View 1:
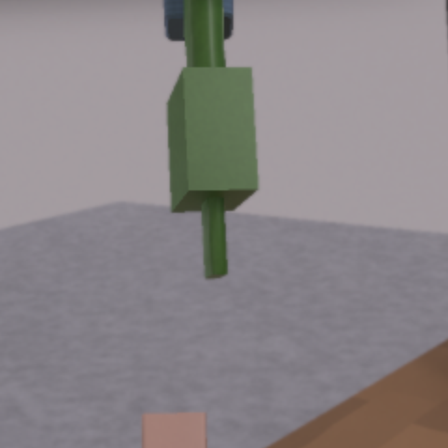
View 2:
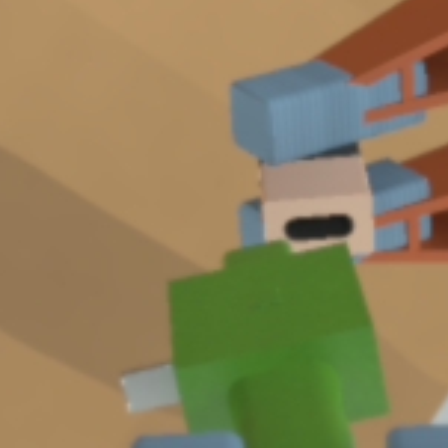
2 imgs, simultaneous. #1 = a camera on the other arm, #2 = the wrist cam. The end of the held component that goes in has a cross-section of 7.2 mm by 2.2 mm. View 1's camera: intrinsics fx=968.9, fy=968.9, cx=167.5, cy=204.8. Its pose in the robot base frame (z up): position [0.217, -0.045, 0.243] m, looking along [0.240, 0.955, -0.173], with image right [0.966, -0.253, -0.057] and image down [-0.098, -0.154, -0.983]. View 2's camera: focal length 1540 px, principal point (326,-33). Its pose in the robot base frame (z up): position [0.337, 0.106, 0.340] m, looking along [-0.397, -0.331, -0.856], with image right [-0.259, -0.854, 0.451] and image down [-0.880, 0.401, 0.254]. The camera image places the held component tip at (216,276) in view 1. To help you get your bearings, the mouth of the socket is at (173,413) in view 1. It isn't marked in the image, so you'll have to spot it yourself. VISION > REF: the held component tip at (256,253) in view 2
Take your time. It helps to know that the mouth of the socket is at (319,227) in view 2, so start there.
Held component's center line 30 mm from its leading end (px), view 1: (205,55)
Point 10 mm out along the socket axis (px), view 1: (171,329)
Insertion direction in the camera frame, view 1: [0.03, 0.98, -0.21]
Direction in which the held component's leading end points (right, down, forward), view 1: [0.04, 0.99, -0.16]
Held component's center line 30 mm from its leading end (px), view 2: (288,421)
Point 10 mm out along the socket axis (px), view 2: (325,268)
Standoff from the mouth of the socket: 17.3 mm
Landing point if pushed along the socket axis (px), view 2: (251,183)
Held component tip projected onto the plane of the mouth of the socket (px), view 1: (221,412)

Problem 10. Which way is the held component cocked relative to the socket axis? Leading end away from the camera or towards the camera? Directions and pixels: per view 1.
Away

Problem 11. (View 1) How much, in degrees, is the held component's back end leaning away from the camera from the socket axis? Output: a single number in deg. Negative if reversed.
-3

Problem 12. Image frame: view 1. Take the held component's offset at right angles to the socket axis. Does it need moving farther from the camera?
No.

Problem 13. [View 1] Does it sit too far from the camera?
Yes.

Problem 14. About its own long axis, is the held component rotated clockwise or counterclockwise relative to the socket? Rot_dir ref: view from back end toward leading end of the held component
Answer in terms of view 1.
Counterclockwise

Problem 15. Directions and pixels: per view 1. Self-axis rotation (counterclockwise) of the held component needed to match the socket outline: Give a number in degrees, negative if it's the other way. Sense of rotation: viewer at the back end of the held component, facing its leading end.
-7

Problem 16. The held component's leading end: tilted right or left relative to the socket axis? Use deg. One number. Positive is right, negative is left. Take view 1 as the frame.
1

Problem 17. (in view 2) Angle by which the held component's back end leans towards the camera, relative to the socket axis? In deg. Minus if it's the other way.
-1

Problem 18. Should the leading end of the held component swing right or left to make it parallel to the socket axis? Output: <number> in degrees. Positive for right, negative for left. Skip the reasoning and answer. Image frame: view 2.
3
